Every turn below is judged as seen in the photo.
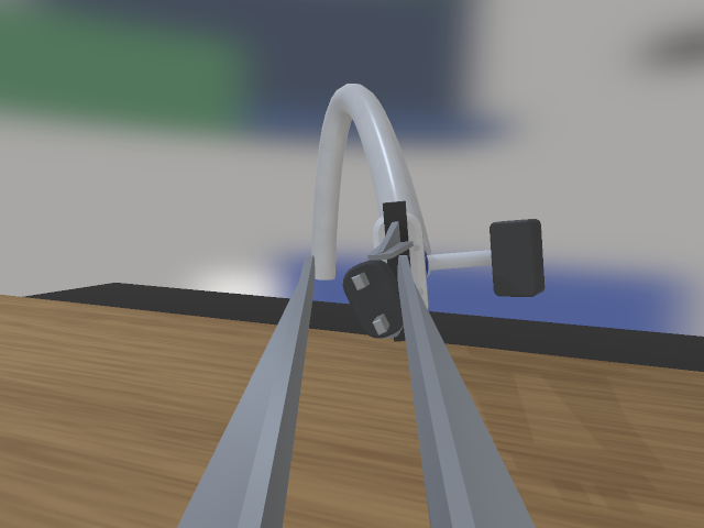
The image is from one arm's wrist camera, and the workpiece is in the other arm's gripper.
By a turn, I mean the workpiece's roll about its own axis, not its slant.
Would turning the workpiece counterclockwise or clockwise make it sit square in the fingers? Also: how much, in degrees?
clockwise, 21°

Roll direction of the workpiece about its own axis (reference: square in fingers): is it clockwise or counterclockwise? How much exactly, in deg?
counterclockwise, 21°
